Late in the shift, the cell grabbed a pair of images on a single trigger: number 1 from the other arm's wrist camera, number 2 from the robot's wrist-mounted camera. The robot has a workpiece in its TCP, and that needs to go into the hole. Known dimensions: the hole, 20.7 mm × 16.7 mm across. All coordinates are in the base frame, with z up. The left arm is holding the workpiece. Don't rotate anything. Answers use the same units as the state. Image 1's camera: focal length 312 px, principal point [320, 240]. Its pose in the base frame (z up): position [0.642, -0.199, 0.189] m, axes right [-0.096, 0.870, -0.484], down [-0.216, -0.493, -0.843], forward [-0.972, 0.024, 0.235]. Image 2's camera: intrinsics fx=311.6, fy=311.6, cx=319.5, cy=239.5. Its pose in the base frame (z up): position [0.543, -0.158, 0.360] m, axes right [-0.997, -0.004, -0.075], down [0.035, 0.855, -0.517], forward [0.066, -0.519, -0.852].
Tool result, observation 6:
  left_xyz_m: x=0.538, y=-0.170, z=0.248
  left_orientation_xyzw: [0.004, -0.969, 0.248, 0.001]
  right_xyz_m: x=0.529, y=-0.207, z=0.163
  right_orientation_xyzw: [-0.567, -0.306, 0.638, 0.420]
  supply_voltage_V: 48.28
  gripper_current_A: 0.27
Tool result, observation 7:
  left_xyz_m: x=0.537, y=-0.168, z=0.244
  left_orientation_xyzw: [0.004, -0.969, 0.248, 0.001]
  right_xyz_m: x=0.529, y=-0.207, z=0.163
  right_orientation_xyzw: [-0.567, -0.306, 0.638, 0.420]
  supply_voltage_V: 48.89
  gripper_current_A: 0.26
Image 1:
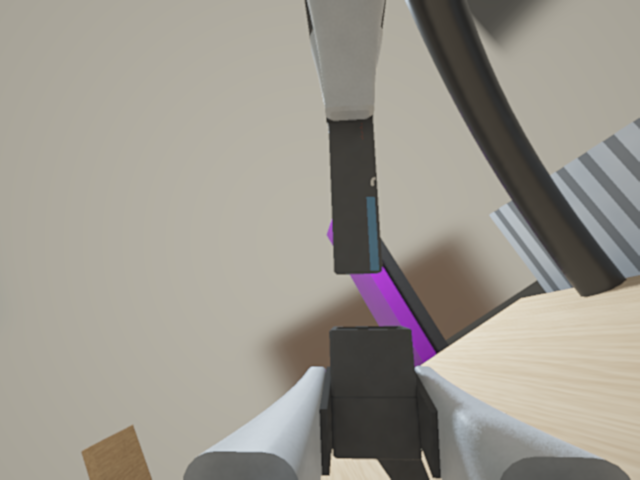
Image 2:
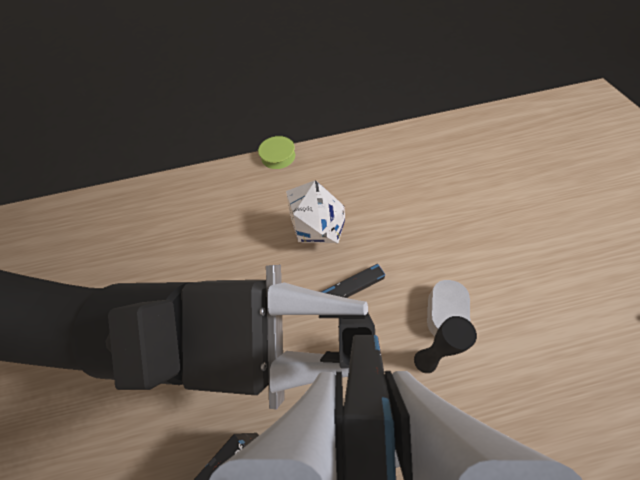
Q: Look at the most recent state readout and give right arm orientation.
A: [-0.567, -0.306, 0.638, 0.420]
